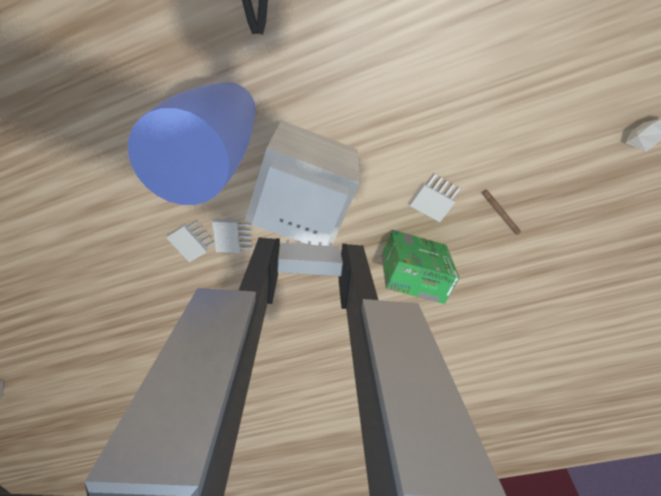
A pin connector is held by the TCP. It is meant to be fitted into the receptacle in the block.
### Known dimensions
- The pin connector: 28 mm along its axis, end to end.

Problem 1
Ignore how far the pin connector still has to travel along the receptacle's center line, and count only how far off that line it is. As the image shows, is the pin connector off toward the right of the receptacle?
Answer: Yes

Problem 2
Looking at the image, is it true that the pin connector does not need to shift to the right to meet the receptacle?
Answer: Yes

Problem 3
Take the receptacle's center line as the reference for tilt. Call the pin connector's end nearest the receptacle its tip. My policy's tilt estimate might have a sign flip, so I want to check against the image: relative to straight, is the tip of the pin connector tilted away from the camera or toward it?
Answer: The tip is tilted away from the camera.

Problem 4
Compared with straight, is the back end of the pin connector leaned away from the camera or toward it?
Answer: Toward the camera

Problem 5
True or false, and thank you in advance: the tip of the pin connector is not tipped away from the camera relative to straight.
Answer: False

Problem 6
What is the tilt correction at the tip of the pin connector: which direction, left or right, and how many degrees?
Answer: Right, 3.5°

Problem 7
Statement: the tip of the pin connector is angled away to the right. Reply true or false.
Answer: false

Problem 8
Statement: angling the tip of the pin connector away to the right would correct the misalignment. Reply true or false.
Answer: true

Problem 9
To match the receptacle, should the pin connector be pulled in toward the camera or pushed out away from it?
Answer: Pushed out

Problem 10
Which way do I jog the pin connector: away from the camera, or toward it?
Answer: away

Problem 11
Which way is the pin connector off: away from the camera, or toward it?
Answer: toward

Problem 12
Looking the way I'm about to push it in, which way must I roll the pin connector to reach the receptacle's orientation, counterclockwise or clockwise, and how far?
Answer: Clockwise, 15.0°.

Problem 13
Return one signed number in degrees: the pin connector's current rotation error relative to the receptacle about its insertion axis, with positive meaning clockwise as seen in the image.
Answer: -15.0
